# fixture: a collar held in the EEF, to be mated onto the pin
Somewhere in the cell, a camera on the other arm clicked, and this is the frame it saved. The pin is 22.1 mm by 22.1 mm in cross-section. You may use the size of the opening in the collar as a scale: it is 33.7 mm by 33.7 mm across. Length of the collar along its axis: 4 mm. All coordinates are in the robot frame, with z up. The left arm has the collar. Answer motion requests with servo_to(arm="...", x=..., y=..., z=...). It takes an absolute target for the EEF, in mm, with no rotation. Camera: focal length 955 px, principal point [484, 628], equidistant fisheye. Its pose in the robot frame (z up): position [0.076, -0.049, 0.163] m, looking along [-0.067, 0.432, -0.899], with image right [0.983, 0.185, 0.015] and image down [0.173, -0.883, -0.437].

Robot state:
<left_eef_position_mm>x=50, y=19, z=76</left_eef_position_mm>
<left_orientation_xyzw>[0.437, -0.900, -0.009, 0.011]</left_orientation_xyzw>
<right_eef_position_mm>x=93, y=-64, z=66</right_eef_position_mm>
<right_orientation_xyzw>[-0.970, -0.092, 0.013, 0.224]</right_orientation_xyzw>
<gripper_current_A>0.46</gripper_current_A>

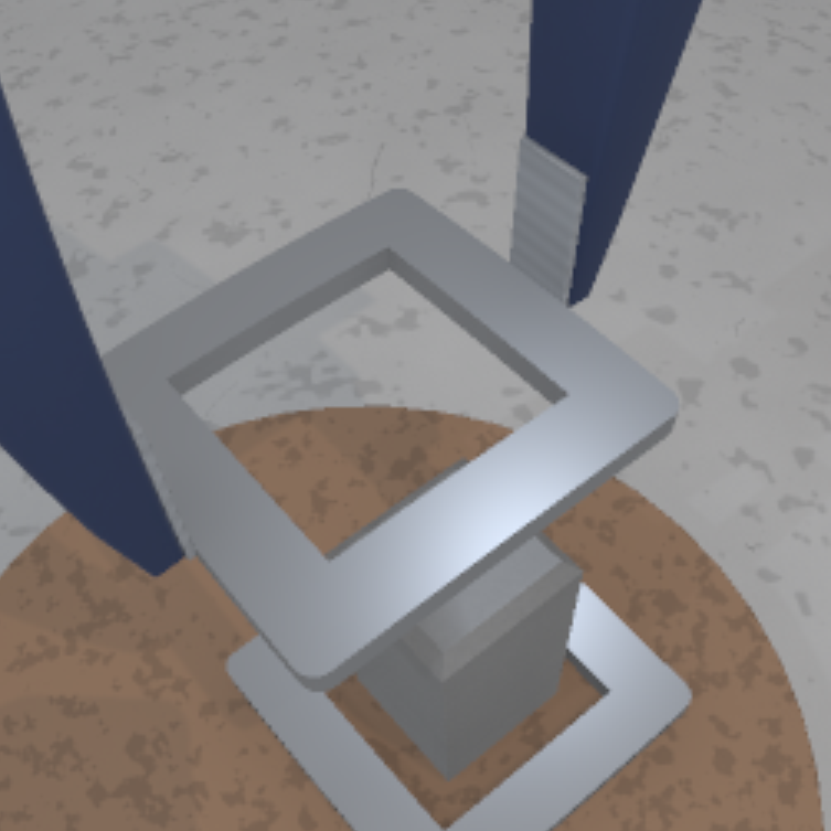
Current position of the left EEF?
x=50, y=19, z=76
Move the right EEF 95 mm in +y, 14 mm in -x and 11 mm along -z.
servo_to(arm="right", x=79, y=31, z=55)
